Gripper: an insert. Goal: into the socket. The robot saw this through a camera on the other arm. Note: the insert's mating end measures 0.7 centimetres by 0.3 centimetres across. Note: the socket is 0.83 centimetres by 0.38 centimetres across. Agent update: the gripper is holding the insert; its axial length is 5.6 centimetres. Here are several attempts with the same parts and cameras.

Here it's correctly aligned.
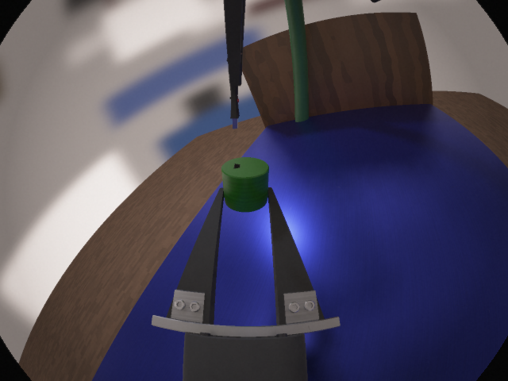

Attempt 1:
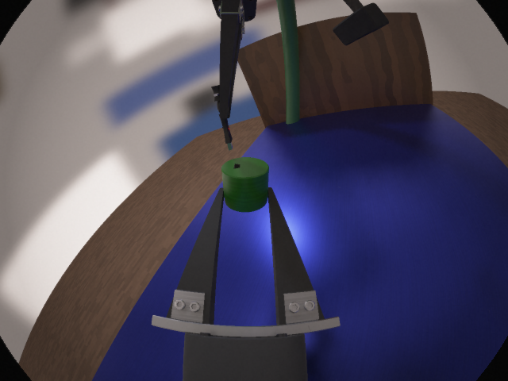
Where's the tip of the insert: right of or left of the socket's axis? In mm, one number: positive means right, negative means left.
-4.2
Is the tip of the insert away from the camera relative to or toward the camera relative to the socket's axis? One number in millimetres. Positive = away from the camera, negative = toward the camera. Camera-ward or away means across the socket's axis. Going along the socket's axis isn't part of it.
+32.5
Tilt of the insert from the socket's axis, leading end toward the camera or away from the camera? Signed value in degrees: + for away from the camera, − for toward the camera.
-1.4
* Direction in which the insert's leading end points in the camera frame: [0.16, 0.83, 0.54]
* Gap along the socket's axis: 1.6 mm

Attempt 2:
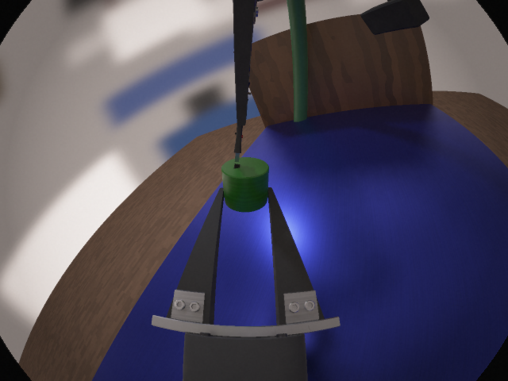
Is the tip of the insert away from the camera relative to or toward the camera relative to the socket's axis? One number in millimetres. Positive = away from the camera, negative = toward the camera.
+2.8
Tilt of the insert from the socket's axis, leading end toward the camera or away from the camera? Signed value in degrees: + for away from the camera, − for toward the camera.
-8.3
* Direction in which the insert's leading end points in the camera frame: [-0.10, 0.91, 0.41]
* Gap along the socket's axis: 2.8 mm

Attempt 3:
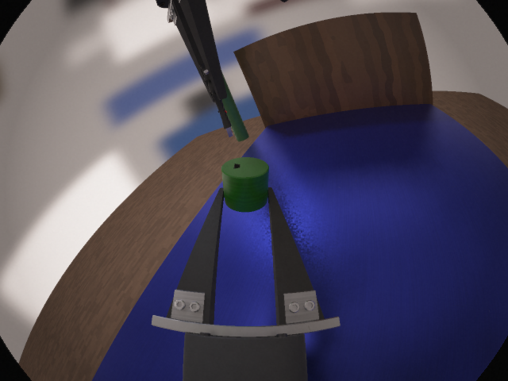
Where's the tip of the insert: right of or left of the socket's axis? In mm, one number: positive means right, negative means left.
-3.2
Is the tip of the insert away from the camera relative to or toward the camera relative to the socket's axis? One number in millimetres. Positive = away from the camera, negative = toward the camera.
+11.8
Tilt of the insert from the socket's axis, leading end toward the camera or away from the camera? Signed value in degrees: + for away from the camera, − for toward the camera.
-4.2
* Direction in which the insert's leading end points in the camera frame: [0.29, 0.82, 0.49]
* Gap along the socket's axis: 19.4 mm

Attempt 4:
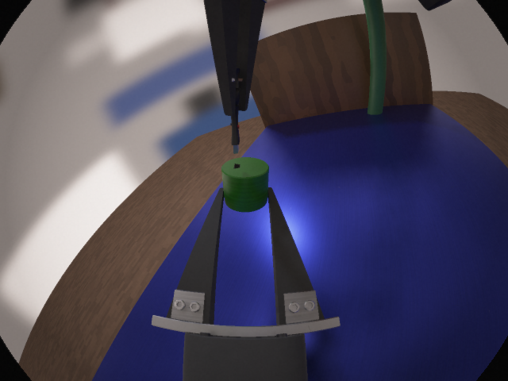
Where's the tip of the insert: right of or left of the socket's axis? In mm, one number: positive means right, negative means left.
-0.2
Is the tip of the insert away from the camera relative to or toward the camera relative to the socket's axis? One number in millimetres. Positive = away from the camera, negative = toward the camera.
-0.2
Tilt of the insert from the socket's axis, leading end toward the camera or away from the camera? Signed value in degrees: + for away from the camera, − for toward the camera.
0.0
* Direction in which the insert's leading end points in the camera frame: [0.00, 0.84, 0.55]
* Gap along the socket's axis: 10.9 mm

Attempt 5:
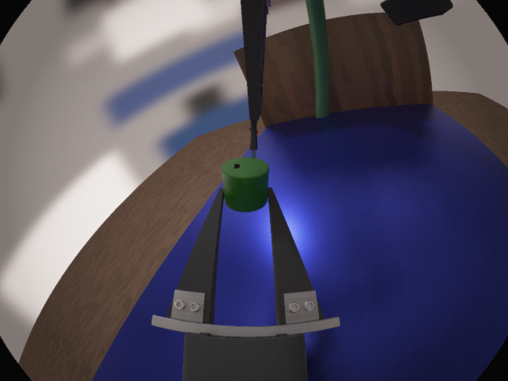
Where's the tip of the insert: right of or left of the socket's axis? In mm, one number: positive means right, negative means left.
+12.1
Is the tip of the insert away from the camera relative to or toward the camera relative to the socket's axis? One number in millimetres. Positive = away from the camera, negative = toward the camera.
-0.8
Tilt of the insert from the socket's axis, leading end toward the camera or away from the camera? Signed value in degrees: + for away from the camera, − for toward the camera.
-0.8
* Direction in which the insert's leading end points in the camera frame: [0.00, 0.84, 0.54]
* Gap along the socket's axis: 7.1 mm

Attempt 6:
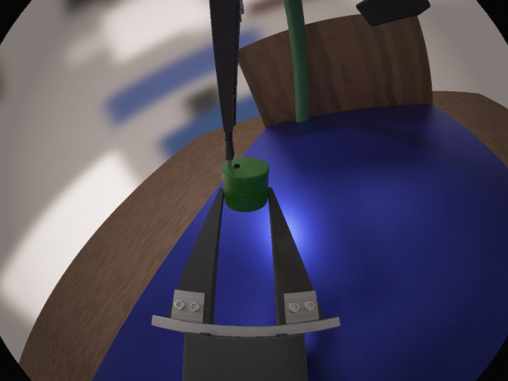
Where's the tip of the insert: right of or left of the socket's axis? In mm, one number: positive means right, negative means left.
-4.5
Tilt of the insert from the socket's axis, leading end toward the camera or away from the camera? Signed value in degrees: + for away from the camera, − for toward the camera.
0.0
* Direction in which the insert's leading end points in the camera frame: [0.00, 0.84, 0.55]
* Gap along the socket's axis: 0.2 mm

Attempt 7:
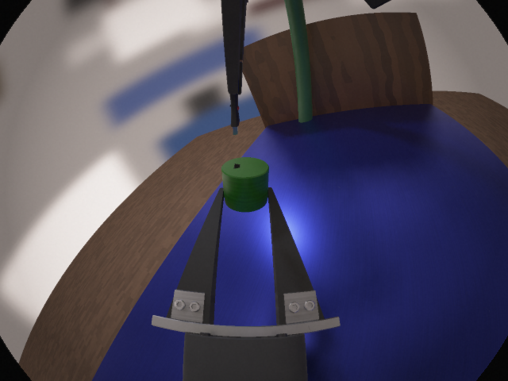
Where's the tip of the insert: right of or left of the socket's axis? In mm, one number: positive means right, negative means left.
+0.1
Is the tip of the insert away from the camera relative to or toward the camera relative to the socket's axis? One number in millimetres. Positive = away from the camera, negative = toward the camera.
+4.8
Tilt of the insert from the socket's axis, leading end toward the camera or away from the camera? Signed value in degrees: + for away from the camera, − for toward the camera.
+9.4
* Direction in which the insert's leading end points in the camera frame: [-0.01, 0.73, 0.68]
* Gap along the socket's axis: 23.2 mm
